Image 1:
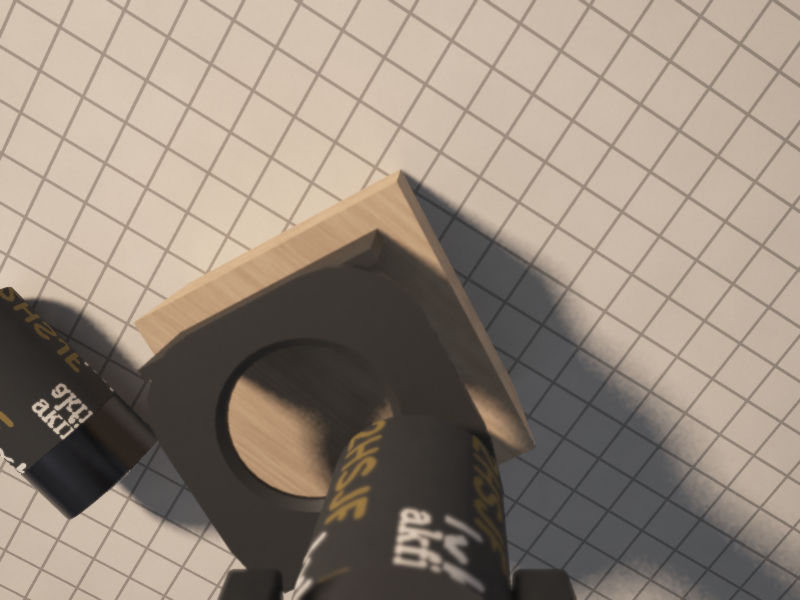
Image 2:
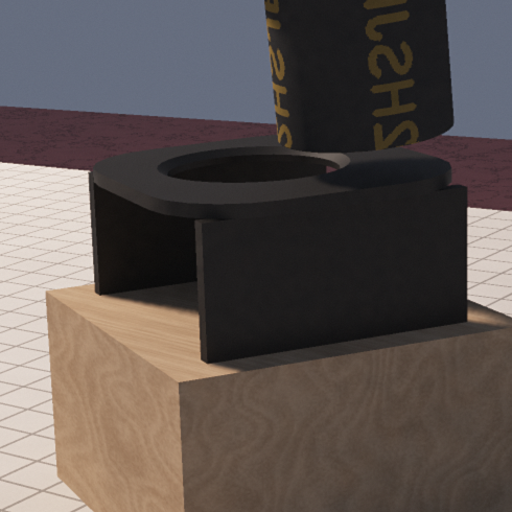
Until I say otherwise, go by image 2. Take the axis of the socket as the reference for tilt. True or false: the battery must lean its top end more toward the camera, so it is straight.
False
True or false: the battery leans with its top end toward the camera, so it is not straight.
True
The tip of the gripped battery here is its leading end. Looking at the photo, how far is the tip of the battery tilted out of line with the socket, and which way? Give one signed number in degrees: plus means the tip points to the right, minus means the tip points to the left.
4°
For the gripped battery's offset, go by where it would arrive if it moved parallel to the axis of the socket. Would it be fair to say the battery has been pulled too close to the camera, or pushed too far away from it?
pulled
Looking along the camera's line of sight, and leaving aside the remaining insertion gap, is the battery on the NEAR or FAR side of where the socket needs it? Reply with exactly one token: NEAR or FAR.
NEAR
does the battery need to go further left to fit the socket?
yes
